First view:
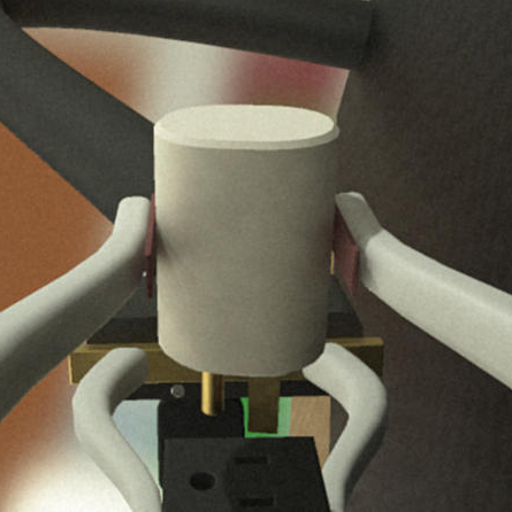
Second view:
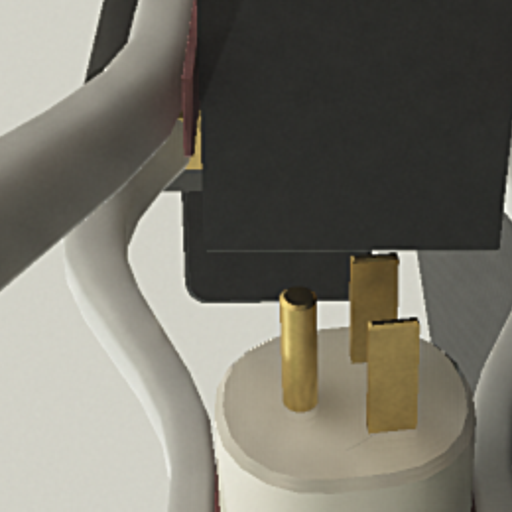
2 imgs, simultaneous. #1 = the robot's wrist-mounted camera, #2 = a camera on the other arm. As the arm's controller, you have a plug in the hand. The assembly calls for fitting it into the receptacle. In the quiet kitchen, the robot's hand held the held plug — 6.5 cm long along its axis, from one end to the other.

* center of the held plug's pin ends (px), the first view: [239, 412]
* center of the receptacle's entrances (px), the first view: [230, 479]
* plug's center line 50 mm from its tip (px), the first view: [244, 196]
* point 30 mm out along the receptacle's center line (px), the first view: [228, 360]
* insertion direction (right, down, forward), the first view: [0.04, 0.93, 0.37]
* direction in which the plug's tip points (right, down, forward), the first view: [0.01, 0.94, 0.35]
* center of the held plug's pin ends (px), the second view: [344, 291]
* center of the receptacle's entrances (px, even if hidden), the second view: [323, 180]
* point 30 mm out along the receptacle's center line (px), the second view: [319, 354]
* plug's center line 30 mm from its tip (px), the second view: [344, 462]
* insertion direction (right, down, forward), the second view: [0.00, -0.88, -0.48]
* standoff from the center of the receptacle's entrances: 11.7 mm
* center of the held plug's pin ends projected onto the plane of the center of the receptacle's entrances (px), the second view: [346, 218]
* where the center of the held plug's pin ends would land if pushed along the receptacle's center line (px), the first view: [240, 455]
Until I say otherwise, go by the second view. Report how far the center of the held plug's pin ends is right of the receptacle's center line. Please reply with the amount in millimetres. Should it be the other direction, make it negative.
3.0
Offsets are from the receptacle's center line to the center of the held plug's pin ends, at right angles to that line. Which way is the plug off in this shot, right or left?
It's off to the right.
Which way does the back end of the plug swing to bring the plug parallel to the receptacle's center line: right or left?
left
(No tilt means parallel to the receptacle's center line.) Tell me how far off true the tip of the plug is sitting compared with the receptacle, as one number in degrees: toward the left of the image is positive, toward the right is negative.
2°
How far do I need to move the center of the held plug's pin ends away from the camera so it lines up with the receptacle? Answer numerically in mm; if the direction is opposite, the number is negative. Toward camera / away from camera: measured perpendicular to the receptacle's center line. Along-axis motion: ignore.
7.4
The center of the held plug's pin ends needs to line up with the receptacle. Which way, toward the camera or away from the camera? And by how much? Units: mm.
away, 7.4 mm
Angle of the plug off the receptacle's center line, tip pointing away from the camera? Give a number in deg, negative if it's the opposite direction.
1
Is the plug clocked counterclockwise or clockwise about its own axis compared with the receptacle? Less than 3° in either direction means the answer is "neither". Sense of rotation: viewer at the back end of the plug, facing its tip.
clockwise
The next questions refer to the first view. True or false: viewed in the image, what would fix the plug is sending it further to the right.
False
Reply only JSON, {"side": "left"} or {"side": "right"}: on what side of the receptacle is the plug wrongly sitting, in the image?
{"side": "right"}
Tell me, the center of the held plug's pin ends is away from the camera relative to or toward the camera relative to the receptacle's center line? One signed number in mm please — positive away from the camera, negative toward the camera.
7.7
